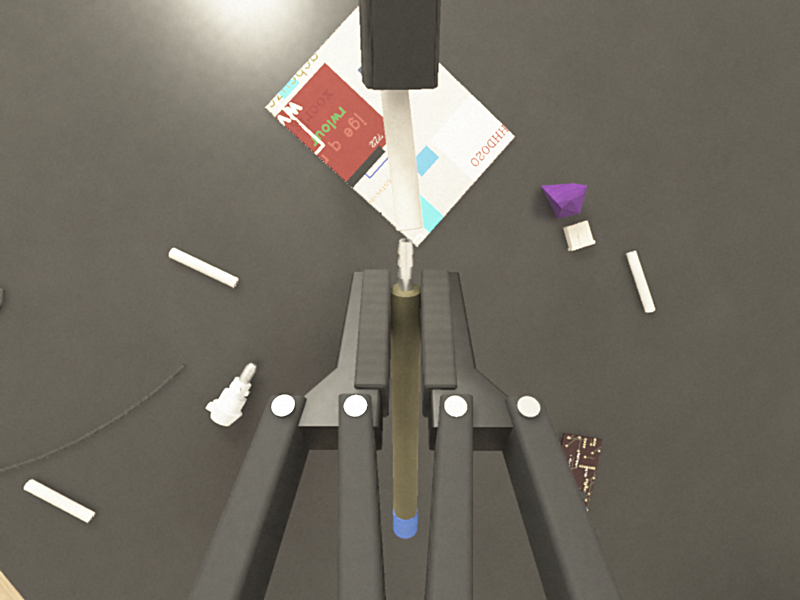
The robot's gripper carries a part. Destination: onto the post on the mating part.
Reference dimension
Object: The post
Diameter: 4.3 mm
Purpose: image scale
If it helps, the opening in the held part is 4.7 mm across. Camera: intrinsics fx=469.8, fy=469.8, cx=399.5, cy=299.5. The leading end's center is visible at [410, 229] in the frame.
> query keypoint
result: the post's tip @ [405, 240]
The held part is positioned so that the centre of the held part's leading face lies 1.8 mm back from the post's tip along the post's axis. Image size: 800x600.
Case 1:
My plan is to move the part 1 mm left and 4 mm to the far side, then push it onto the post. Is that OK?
Not yet. That move goes the wrong way. Swing the part's tail end 7 degrees right and 16 degrees to the near side, pivoting on its leading end. Move the part 1 mm left and 4 mm to the near side. Then slide it straight on.

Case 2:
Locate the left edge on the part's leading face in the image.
[396, 230]

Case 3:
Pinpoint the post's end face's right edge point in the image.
[412, 240]

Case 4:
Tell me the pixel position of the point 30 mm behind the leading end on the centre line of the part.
[396, 106]

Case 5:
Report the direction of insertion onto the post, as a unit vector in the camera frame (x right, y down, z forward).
[0.00, 0.88, 0.47]

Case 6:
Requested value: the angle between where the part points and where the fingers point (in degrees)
17 degrees

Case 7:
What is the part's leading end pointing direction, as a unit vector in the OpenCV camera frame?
[0.12, 0.97, 0.21]

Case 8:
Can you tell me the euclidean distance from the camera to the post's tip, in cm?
12.0 cm

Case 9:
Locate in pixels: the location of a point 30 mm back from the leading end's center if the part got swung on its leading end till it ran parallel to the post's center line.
[410, 104]

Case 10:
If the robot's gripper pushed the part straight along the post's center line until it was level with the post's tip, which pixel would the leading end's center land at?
[410, 235]
